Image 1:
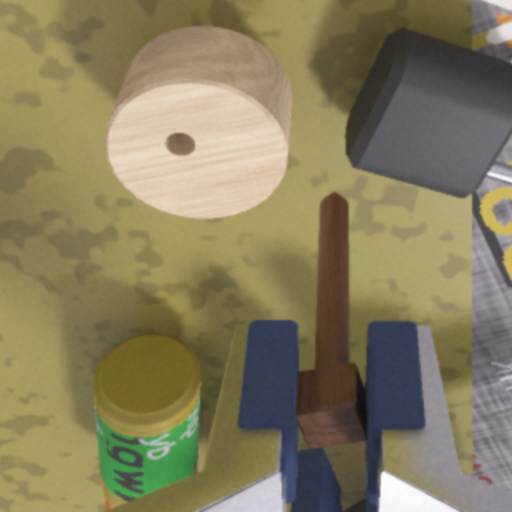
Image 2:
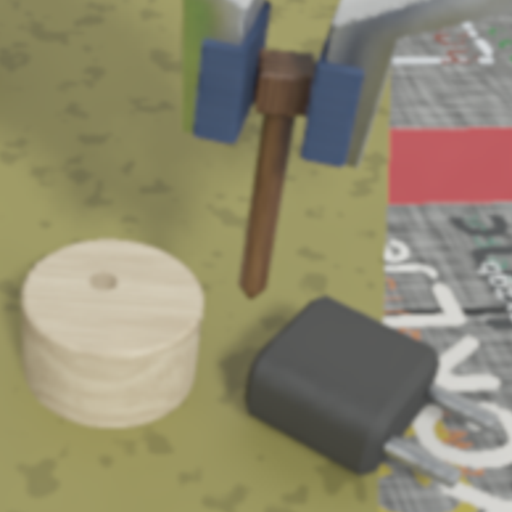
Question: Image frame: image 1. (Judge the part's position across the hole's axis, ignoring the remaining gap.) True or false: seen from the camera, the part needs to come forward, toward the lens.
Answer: True
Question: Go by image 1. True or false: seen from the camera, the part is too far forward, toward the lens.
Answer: False
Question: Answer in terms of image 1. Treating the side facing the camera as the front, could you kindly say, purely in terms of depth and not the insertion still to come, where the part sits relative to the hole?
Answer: Behind it
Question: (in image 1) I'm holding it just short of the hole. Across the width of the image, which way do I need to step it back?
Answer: To the left.
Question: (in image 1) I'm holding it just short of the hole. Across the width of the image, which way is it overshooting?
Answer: To the right.
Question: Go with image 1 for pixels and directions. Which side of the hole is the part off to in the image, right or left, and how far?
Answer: Right, 32.2 mm
